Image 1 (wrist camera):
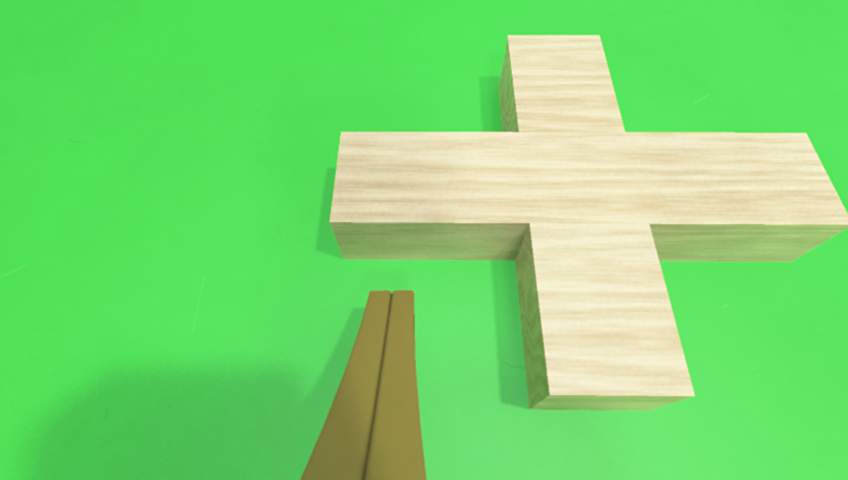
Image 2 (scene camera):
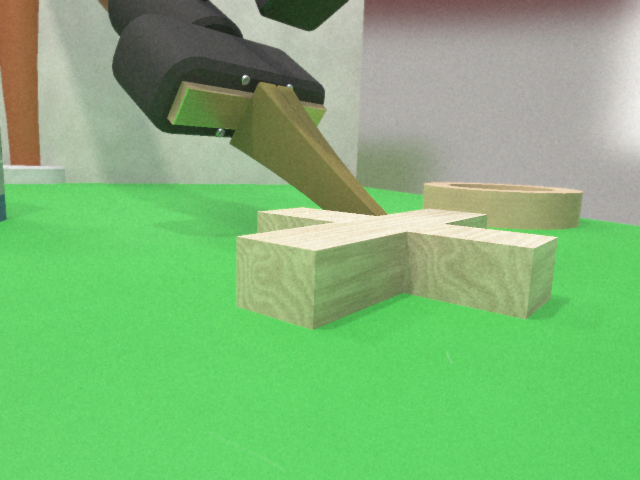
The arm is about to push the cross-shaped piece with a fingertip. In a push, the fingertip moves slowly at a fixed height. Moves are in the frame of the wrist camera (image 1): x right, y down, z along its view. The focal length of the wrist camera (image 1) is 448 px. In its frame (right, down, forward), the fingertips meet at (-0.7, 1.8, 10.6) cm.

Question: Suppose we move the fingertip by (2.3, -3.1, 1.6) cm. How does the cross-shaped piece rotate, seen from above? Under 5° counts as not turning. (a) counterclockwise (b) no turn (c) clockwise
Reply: c

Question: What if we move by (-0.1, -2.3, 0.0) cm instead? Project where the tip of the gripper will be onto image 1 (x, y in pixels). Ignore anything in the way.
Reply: (390, 218)

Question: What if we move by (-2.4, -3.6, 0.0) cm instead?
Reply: (289, 163)
